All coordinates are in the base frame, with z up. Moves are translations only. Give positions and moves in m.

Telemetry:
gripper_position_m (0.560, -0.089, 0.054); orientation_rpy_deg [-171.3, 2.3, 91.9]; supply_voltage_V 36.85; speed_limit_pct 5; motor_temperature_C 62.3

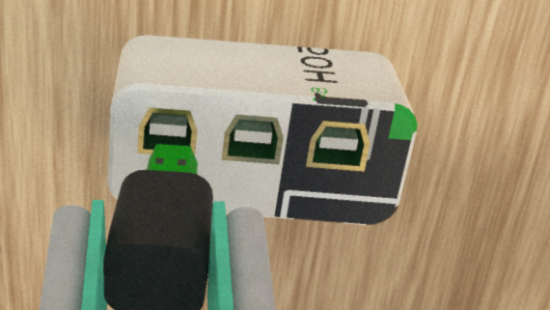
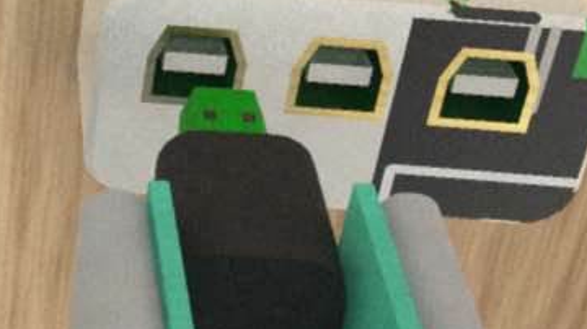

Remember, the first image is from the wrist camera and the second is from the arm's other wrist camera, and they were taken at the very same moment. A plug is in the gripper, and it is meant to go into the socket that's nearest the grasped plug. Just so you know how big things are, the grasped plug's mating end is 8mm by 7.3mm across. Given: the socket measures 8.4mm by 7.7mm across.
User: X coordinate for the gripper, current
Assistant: 0.560
